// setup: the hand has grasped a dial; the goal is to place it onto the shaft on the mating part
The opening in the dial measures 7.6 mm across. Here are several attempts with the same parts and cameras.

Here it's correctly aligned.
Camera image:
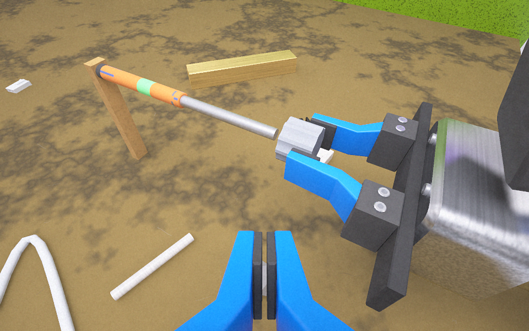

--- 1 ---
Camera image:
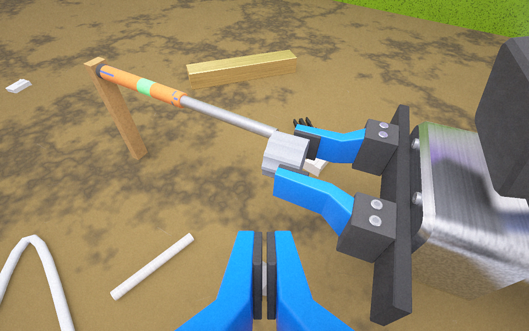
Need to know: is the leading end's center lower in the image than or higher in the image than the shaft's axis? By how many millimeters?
lower, 11 mm
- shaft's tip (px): (275, 134)
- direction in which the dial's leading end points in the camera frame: [-0.94, -0.28, 0.21]
